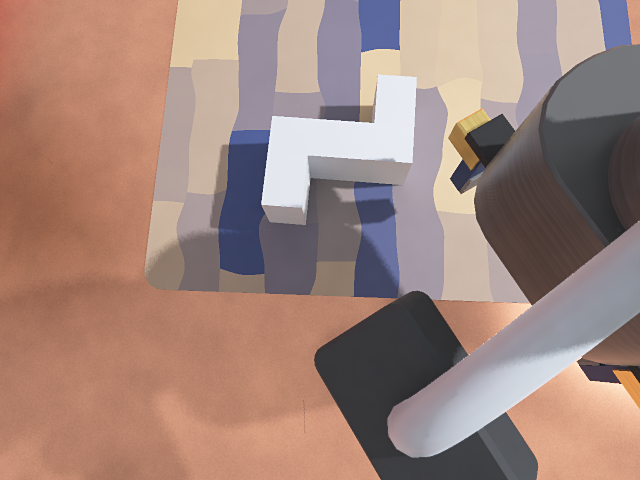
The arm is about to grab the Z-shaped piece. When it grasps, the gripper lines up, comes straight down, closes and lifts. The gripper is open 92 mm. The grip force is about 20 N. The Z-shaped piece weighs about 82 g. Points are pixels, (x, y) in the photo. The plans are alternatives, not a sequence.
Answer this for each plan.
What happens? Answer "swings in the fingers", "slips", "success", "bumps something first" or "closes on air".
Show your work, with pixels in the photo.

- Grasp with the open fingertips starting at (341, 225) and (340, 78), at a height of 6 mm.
Way in: clear.
The fingers overlap it by 27 mm from their tips.
Width at the pads: 20 mm
Once gripped, the pads press on it head-on.
Weight: about 82 g
Center of mass: (340, 152), 1 mm horizontally from the middle of where it's gripped
The pads can hold that.
Answer: success

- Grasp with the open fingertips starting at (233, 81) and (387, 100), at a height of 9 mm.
Way in: a finger hits the Z-shaped piece at (393, 76).
Answer: bumps something first
